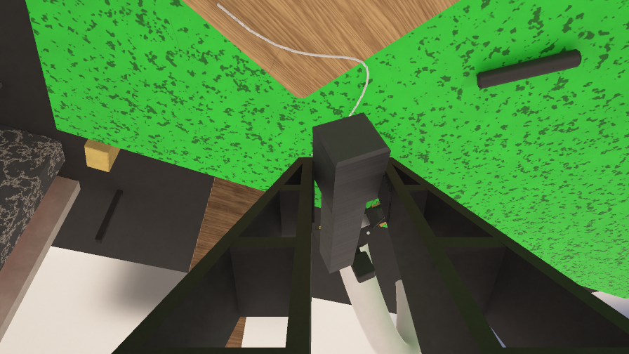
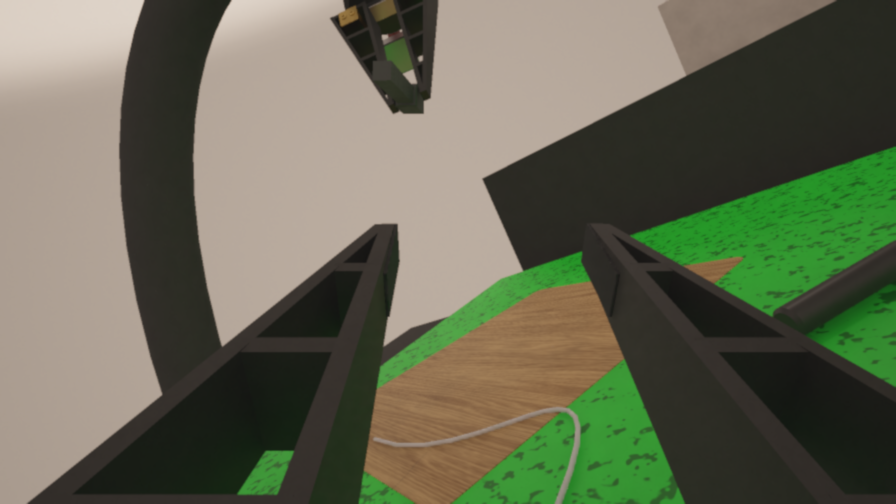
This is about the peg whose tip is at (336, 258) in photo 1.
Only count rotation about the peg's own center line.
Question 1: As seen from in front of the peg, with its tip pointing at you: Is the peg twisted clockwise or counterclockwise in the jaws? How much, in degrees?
clockwise, 22°

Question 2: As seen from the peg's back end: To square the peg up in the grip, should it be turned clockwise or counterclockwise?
clockwise
